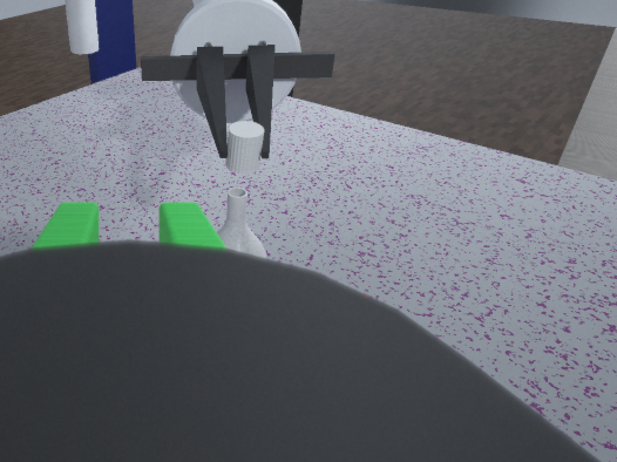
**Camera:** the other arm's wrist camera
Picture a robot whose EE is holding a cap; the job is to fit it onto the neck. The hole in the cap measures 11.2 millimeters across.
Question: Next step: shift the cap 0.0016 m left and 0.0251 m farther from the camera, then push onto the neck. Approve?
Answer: No. Swing the cap's upper end 3 degrees left and 4 degrees farther from the camera, pivoting on its lower end. Then make that move, and push it straight on.
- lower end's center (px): (242, 165)
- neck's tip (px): (237, 192)
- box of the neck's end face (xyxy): [227, 187, 247, 197]
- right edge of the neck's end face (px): (247, 192)
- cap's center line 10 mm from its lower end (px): (244, 146)
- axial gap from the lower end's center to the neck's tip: 0.0304 m
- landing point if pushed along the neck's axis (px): (239, 218)
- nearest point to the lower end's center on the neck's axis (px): (240, 141)
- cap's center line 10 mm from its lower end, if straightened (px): (243, 145)
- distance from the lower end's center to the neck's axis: 0.0252 m
